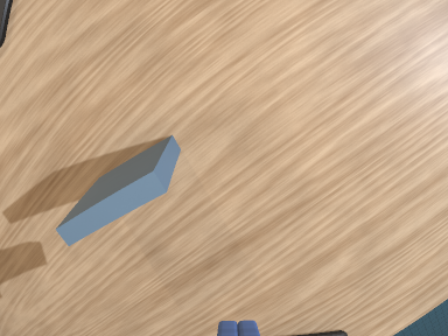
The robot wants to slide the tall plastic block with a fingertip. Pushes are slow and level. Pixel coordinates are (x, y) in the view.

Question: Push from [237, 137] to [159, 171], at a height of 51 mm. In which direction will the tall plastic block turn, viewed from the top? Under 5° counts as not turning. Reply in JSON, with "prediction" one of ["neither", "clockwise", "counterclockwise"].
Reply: {"prediction": "neither"}

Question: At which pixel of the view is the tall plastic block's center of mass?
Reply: [124, 183]
